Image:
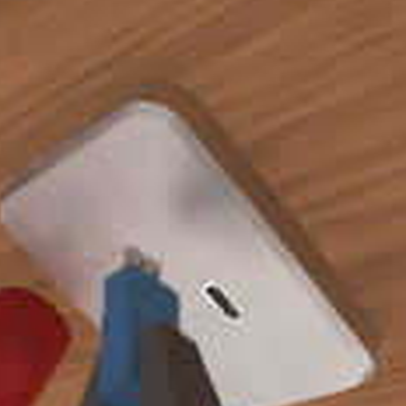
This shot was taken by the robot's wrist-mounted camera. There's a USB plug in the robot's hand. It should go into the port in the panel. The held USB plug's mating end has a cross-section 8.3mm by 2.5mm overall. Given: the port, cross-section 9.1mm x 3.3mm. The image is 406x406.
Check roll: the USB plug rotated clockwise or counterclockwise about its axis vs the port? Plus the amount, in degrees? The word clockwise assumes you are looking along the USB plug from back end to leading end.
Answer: Hard to tell from this view: somewhere between 6.0° clockwise and 23.0° counterclockwise. A closer look or another angle would help.

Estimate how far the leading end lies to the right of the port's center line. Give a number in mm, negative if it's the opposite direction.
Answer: -17

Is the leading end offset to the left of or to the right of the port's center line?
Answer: Left

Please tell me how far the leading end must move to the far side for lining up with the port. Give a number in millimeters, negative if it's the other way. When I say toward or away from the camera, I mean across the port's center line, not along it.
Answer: 9

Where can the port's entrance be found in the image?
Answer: (223, 302)

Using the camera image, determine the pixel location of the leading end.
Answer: (142, 258)

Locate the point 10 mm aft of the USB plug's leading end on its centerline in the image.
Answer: (142, 301)

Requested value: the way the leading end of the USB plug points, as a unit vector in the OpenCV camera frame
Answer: [0.01, -0.73, 0.69]

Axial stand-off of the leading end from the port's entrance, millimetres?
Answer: 9 mm

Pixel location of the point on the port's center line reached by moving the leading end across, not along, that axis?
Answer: (206, 333)

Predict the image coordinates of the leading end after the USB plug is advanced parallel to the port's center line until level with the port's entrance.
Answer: (161, 229)
